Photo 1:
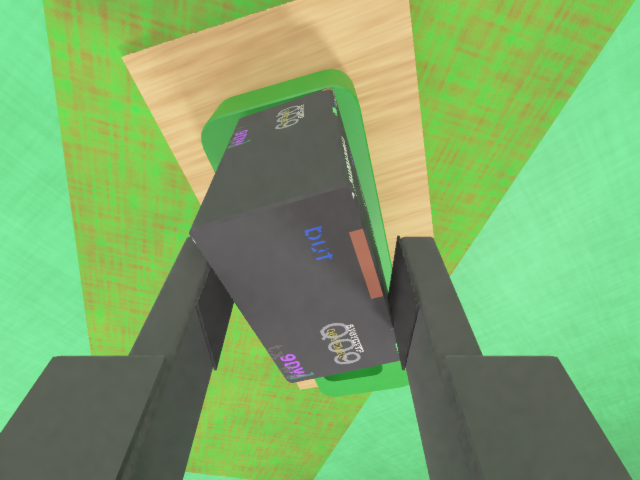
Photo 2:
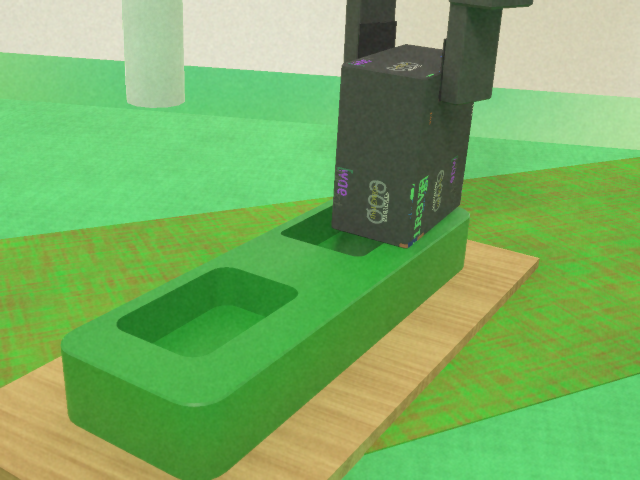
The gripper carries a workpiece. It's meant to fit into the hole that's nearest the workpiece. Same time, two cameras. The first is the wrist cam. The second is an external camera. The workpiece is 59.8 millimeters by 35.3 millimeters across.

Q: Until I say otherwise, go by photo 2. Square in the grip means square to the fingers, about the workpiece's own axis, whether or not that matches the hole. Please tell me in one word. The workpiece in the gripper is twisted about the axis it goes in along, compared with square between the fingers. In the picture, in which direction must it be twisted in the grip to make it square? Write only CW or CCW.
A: CW

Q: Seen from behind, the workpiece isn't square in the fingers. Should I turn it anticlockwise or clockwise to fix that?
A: clockwise

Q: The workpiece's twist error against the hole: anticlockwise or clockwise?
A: The twist error is anticlockwise.

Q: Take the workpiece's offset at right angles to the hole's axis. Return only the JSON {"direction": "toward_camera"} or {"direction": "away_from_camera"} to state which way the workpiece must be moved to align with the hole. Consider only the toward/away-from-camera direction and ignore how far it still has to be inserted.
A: {"direction": "toward_camera"}

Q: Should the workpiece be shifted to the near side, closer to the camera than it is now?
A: Yes

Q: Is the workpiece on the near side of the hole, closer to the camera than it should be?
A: No

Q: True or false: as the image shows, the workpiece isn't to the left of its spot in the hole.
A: True
